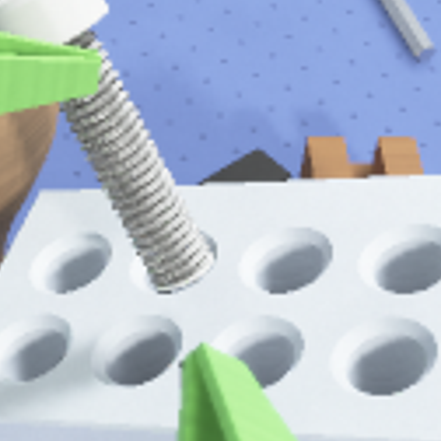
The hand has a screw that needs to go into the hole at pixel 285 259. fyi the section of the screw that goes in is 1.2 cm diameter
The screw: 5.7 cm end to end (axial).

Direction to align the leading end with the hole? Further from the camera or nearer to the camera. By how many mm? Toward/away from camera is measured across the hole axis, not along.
further, 4.3 mm
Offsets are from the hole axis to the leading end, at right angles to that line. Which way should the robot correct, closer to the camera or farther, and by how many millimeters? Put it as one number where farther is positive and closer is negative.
+4.3 mm
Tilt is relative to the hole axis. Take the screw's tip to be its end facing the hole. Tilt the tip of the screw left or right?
Left
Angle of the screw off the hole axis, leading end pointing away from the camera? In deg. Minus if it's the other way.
-20
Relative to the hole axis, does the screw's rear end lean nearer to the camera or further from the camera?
further
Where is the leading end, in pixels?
(185,273)
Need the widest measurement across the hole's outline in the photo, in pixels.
74 px
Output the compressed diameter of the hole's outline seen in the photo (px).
48 px
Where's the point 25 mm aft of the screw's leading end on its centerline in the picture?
(120,151)
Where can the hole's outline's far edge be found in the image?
(275,238)
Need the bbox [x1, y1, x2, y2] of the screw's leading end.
[156, 255, 214, 291]
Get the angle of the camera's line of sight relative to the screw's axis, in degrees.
70°
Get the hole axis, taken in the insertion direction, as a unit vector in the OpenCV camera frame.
[0.34, 0.70, 0.62]
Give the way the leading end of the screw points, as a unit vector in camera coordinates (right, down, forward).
[0.46, 0.83, 0.31]
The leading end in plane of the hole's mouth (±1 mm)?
no
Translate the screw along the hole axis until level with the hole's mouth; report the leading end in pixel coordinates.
(201,309)
